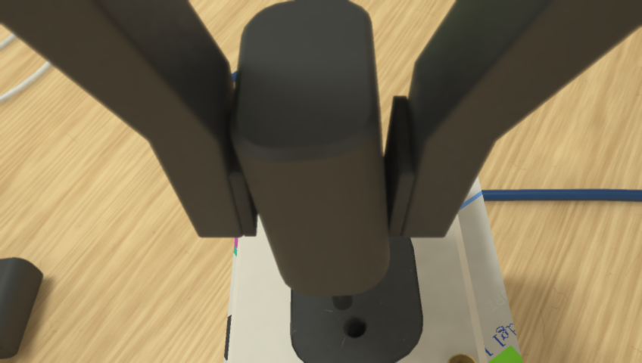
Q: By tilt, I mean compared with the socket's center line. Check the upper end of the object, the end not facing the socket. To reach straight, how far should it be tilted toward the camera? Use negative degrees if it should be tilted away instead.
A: -2°
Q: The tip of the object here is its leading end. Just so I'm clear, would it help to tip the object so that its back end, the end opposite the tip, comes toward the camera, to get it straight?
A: No
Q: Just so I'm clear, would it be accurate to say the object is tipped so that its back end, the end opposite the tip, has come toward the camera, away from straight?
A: Yes
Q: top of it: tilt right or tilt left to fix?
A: left
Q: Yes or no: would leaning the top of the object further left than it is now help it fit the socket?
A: yes
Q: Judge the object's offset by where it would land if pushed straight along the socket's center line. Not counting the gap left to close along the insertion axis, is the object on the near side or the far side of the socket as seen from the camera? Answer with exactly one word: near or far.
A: far
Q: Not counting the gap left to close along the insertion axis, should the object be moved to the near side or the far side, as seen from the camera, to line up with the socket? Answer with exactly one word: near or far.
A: near
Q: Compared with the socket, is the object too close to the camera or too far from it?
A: Too far
